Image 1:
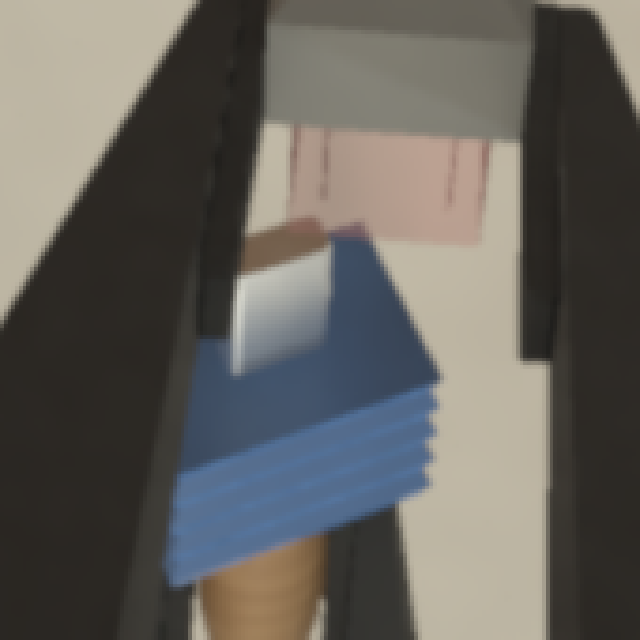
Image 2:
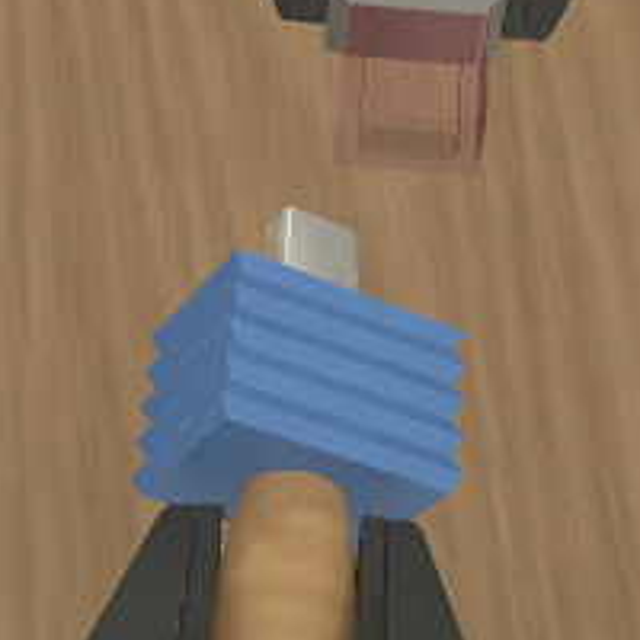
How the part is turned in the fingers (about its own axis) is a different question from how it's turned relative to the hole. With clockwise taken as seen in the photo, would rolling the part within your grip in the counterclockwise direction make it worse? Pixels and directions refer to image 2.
No
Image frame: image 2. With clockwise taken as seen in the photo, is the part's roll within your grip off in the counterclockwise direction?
No
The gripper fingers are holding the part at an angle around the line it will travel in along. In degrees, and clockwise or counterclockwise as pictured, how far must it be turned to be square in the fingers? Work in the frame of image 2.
27 degrees, counterclockwise
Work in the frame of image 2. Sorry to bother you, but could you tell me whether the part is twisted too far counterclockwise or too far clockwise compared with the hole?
Clockwise
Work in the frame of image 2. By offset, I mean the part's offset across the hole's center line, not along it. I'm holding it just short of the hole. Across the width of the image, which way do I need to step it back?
To the right.
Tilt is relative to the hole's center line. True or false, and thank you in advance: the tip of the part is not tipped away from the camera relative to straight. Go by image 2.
False
